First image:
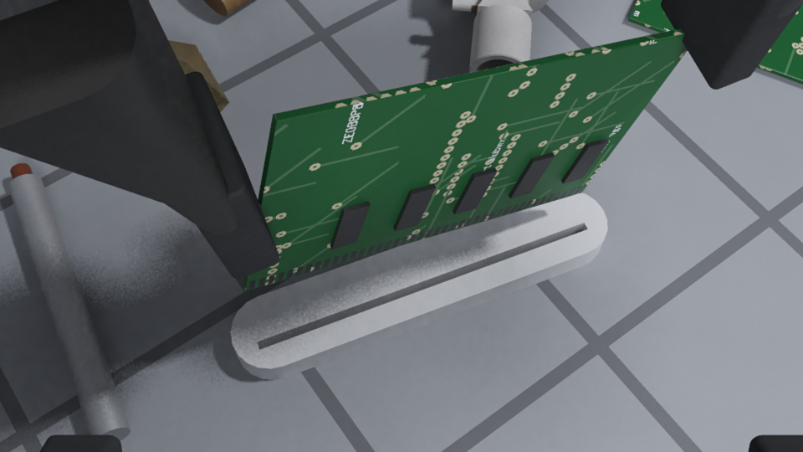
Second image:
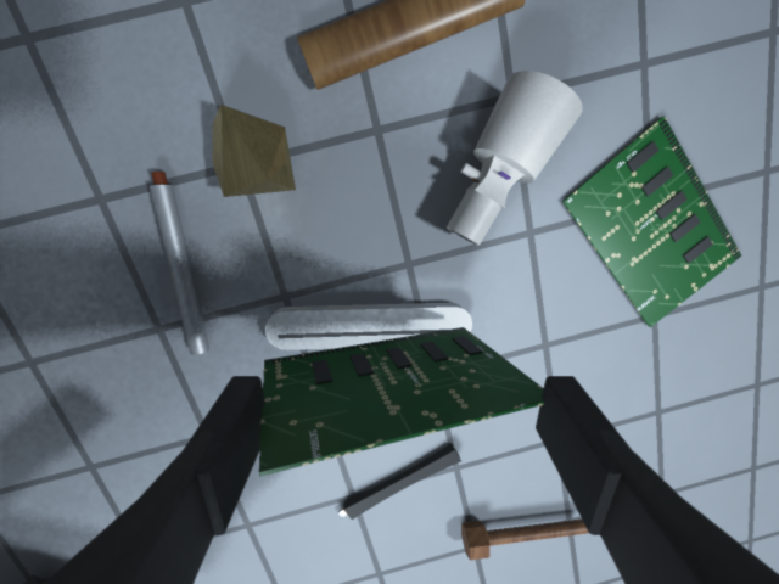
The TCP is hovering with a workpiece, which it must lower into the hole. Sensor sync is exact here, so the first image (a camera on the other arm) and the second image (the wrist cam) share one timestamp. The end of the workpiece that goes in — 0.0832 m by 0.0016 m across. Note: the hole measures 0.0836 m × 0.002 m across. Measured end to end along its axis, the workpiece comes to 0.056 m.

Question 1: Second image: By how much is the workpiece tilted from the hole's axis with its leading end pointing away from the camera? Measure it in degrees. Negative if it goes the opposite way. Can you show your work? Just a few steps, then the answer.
Leading end at (372, 343)
50 mm back along its center line: (418, 419)
If it were straight, that would be at (379, 416)
The difference has a component of 11.2 px away from the camera
At about 3.2 px/mm, that's 11.2 / 3.2 = 3.5 mm
Its rear end leans asin(3.5 / 50) = 4° that way, so its leading end points toward the camera
Answer: -4
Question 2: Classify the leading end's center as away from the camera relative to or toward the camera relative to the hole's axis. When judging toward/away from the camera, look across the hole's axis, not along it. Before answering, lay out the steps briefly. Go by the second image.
The second image: leading end at (372, 343), hole at (370, 333)
The first image: leading end at (426, 235), hole at (428, 283)
Let g be the gap along the axis, d the offset away from the second image's camera, and s the offset to the right in the second image
s ≈ 0.2 mm
In the second image it looks 4.1 mm out along the axis: 0.36 g + 0.93 d = 4.1
In the first image it looks 10.4 mm out along the axis: 0.44 g - 0.76 d + 0.48 s = 10.4
Solving: g = 18.6 mm, d = -2.8 mm
Answer: Toward
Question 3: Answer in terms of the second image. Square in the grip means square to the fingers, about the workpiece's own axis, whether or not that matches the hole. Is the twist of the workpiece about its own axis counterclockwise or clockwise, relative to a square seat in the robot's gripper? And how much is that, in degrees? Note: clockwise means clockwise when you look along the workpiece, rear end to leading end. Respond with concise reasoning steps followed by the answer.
Across its leading end, its midline runs from (270, 360) to (459, 329)
Square in the fingers, that would run from (269, 357) to (459, 331)
So it's rolled about 2° counterclockwise
Answer: 2° counterclockwise
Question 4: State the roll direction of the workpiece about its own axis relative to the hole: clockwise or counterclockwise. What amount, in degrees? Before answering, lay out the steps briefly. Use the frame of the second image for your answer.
Across its leading end, its midline runs from (270, 360) to (459, 329)
Matched to the hole, that would run from (269, 356) to (459, 332)
So it's rolled about 2° counterclockwise
Answer: 2° counterclockwise
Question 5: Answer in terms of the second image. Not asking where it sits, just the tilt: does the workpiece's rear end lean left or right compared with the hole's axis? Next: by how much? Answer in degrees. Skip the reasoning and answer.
12° right
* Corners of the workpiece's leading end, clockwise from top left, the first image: (252, 281), (571, 189), (574, 195), (254, 288)
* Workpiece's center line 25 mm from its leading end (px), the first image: (459, 170)
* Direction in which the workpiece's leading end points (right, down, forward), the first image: [-0.23, 0.51, 0.83]
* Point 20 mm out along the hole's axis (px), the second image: (372, 351)
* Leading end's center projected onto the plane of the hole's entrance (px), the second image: (370, 327)
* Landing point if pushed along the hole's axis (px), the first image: (423, 273)
